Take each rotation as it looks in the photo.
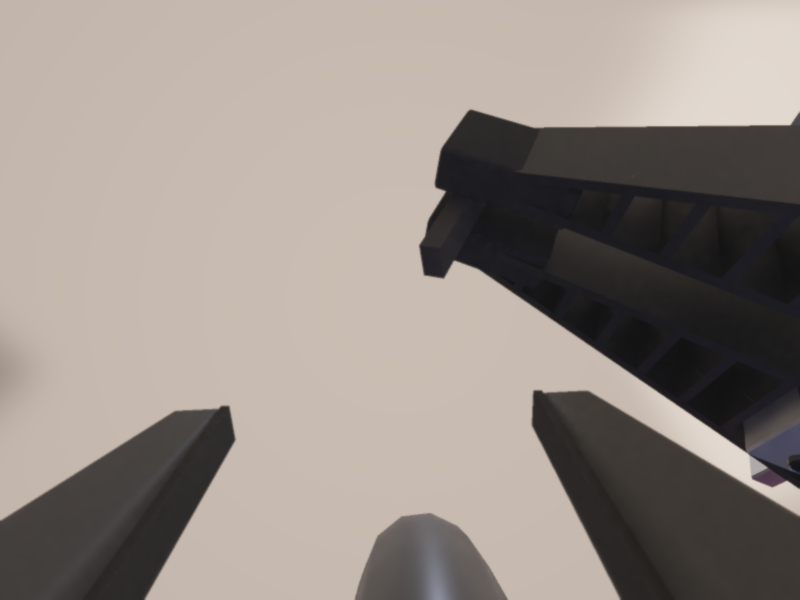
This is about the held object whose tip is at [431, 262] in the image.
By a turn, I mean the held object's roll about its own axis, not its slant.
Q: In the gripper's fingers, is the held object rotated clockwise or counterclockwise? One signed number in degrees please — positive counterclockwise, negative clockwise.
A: 17
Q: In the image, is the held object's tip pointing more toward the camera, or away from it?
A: toward
